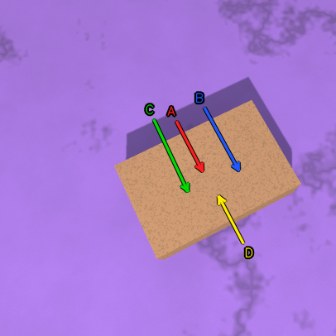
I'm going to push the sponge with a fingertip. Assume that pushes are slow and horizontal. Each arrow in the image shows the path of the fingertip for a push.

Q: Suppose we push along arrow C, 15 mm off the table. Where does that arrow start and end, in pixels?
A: From (154, 120) to (187, 190)

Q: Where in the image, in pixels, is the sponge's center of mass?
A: (207, 179)

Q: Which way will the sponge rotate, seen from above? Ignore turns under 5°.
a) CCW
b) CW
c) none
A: a
